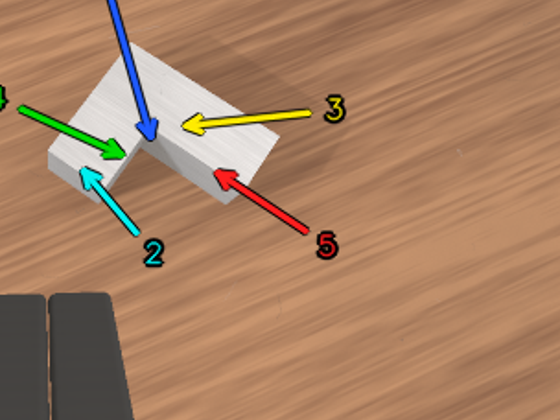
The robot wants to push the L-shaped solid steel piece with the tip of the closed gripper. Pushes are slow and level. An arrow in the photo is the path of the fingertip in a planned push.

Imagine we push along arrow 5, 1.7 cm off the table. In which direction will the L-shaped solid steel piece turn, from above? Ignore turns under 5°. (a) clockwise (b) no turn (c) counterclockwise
b
